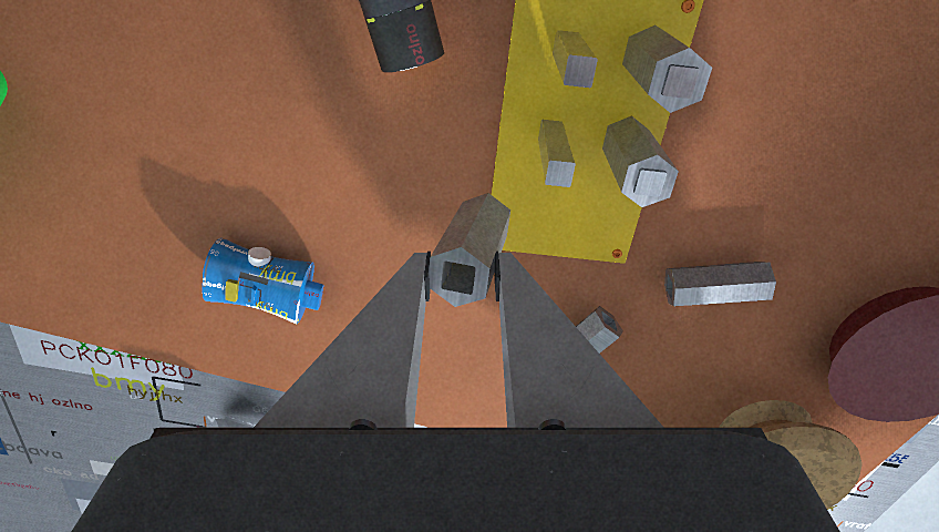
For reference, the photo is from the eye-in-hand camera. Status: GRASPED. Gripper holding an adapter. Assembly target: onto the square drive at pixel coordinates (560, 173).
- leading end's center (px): [485, 218]
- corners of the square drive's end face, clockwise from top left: [549, 160], [575, 163], [570, 187], [544, 184]
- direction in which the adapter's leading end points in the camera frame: [0.20, -0.46, 0.86]
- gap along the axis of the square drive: 4.9 mm
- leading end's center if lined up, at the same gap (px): [561, 179]
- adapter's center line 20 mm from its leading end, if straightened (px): [483, 245]
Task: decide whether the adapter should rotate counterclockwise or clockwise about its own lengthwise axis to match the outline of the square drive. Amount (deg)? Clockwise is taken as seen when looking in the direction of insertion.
0°
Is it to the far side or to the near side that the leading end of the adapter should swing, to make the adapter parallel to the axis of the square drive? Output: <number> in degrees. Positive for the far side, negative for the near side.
-5
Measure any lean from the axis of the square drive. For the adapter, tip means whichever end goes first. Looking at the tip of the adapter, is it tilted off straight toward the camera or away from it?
Away
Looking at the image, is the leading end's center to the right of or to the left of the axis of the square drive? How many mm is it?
28.4 mm left
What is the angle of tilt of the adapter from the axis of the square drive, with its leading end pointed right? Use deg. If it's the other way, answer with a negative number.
+8
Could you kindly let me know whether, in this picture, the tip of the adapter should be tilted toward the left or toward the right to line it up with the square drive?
The tip should be tilted toward the left.
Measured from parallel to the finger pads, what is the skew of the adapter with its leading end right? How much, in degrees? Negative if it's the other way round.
+12
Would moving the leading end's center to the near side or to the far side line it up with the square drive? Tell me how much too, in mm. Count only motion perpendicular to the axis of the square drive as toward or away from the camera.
13.2 mm to the near side
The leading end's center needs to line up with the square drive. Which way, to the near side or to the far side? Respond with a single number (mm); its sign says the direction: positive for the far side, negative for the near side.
-13.2
